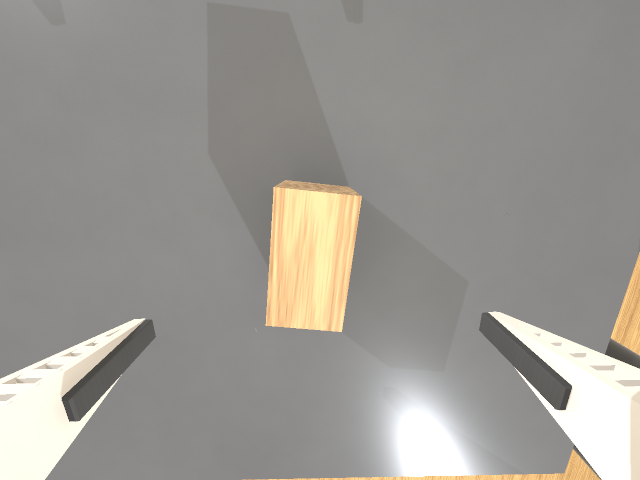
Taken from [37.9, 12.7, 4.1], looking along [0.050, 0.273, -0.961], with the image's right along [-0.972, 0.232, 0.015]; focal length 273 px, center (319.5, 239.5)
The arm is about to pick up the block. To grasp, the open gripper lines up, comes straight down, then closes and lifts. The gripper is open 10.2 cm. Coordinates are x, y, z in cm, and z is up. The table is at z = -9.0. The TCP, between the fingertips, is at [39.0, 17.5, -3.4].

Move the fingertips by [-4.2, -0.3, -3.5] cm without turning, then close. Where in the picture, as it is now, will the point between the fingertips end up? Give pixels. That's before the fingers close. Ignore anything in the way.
[412, 249]

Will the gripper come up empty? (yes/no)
yes

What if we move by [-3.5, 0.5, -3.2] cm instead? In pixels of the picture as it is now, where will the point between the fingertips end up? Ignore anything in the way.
[400, 273]

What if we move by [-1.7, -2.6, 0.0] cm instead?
[353, 234]

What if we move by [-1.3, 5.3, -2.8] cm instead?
[372, 381]
